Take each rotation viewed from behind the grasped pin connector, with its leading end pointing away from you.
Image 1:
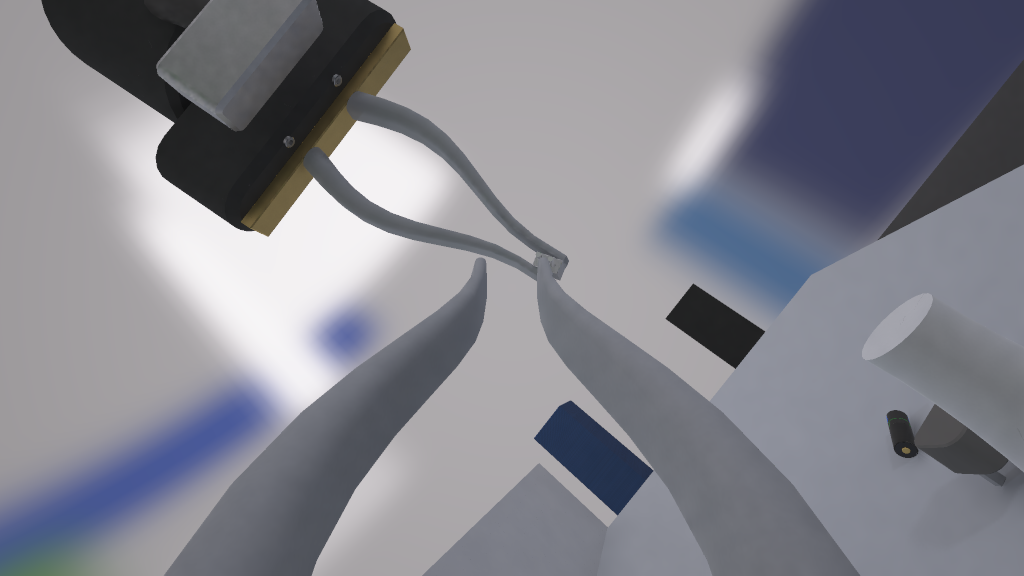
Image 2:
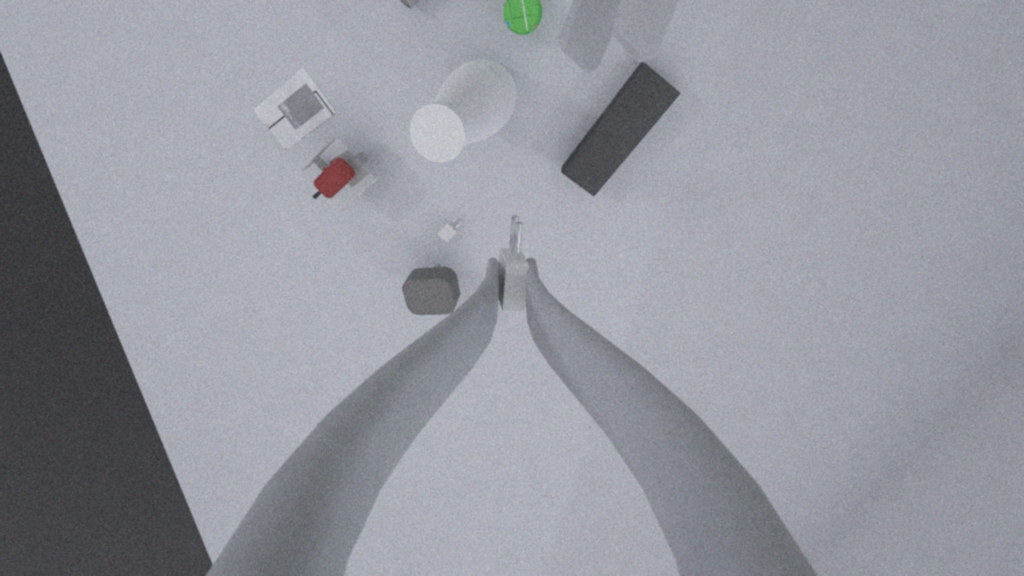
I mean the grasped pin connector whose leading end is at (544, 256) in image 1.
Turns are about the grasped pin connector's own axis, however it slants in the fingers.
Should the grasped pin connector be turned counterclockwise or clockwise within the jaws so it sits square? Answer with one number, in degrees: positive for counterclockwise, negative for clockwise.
10
